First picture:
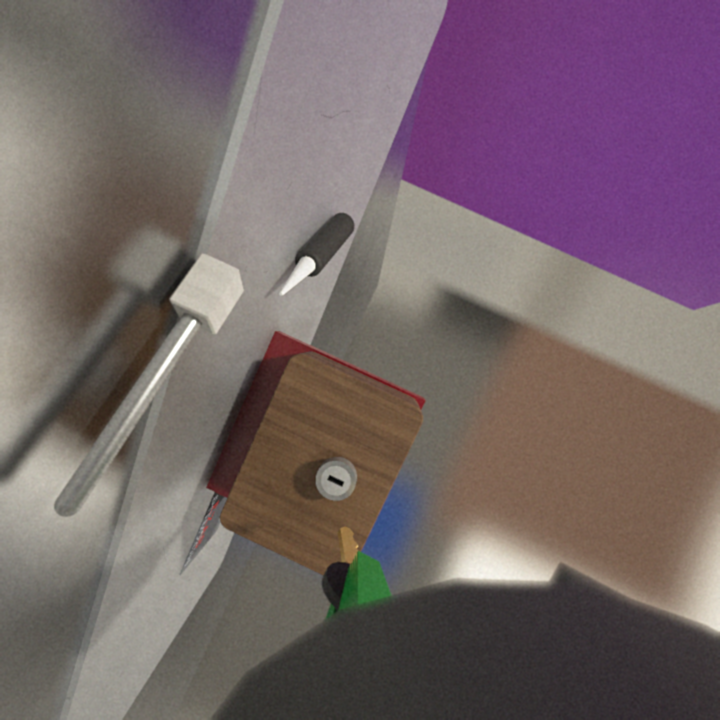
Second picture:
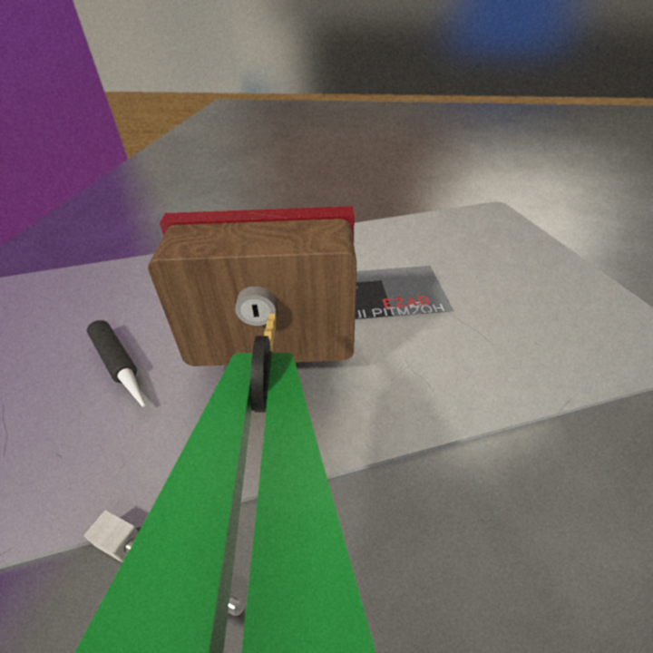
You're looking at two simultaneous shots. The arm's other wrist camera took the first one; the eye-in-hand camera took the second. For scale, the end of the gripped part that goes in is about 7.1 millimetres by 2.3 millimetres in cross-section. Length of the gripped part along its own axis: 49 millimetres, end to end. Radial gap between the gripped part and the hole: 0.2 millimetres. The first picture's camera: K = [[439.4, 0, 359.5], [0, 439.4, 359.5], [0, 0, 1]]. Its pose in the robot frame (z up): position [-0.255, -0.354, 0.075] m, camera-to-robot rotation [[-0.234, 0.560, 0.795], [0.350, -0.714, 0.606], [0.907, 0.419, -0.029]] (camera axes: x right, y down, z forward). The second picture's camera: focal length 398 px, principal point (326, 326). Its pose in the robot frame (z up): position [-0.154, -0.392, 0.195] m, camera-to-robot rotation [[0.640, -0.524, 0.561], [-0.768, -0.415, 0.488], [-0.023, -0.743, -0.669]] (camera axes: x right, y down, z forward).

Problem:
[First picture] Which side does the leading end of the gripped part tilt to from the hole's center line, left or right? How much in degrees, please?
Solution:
left, 11 degrees

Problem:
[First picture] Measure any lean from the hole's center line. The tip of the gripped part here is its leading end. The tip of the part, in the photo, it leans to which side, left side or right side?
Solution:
left

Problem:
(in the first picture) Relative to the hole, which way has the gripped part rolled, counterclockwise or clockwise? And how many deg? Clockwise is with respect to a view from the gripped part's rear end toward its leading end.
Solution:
clockwise, 3 degrees

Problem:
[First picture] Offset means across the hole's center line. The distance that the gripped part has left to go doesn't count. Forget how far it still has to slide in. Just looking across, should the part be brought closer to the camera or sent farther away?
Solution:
closer

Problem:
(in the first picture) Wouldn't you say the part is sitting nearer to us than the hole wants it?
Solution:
No

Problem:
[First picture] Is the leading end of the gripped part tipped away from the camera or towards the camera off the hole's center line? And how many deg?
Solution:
towards, 2 degrees

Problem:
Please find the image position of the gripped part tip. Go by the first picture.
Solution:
(346, 530)

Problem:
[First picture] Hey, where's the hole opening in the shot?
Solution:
(335, 480)

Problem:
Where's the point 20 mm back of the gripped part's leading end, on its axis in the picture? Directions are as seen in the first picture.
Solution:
(351, 559)

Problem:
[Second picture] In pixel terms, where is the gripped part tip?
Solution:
(272, 315)

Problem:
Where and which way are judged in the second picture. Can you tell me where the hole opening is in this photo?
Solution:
(255, 310)

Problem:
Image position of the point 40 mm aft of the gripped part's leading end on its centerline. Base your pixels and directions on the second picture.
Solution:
(261, 378)

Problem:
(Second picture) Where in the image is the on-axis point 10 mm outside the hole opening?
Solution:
(253, 325)

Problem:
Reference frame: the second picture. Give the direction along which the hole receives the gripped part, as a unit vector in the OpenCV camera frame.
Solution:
[-0.03, -0.67, 0.74]

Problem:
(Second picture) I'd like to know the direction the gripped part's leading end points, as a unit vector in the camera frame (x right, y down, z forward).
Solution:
[-0.03, -0.51, 0.86]

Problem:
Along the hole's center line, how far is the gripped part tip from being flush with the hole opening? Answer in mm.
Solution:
17 mm

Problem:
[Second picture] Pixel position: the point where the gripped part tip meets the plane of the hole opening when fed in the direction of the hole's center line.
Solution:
(275, 289)

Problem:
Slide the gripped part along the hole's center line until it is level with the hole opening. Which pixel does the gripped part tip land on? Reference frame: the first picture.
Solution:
(349, 512)

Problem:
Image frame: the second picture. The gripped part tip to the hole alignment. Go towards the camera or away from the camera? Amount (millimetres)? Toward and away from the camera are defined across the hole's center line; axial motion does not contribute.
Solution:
away, 13 mm

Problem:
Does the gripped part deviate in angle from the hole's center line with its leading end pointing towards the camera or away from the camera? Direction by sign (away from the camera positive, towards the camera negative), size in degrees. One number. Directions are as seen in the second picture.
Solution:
+11

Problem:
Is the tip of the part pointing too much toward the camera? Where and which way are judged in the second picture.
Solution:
No
